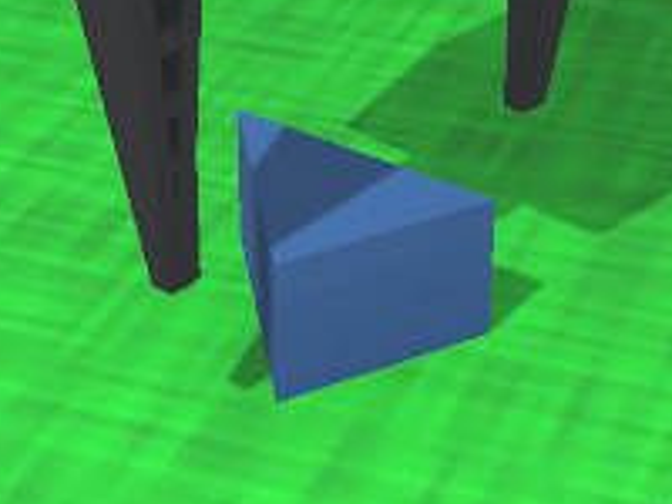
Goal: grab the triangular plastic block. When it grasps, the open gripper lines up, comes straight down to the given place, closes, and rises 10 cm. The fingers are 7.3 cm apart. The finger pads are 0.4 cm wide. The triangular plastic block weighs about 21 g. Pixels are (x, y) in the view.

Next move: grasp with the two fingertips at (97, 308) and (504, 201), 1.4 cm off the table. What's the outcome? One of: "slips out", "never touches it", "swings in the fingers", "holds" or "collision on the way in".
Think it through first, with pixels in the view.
Way in: clear.
The fingers overlap it by 1.1 cm from their tips.
Width at the pads: 2.7 cm
Once gripped, the pads press on it about 20° from head-on.
Weight: about 21 g
Center of mass: (333, 255), 0.1 cm horizontally from the middle of where it's gripped
The pads can hold that.
Answer: holds
